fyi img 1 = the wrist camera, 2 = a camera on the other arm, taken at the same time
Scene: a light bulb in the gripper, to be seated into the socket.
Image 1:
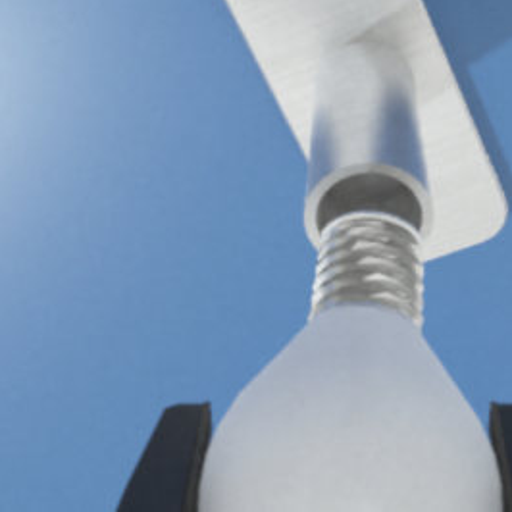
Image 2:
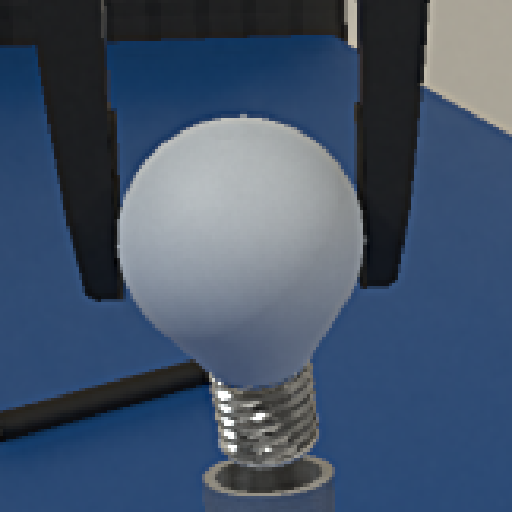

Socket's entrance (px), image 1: (369, 218)
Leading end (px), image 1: (372, 240)
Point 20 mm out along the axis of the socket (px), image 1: (371, 301)
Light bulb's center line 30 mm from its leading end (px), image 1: (356, 428)
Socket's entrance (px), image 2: (269, 473)
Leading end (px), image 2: (270, 440)
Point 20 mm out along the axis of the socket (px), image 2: (264, 359)
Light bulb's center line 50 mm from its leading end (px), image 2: (233, 177)
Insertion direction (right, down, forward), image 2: [0.00, 0.98, 0.21]
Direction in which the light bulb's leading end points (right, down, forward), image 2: [0.03, 0.87, 0.50]
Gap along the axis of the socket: 5.9 mm
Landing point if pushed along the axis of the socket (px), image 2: (271, 473)
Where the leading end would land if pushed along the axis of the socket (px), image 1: (371, 218)
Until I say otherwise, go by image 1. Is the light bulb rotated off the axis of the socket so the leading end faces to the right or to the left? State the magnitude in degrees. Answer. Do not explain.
Right, 5.9°
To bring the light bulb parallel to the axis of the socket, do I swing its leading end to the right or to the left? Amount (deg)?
Left, 5.9°
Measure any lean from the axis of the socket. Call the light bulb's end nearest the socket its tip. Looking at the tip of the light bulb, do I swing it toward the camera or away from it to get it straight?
Away
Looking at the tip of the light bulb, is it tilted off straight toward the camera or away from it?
Toward
